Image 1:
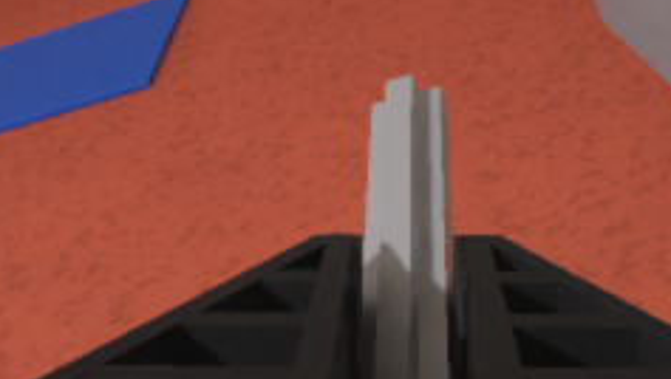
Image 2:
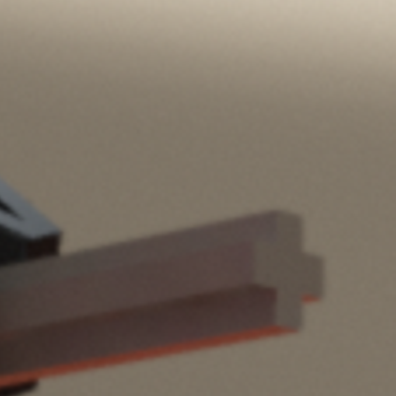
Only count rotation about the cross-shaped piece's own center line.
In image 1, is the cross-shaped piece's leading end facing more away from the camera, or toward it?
away

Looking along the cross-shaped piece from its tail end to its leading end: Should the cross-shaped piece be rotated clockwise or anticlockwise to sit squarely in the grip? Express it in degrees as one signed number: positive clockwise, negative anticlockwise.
18
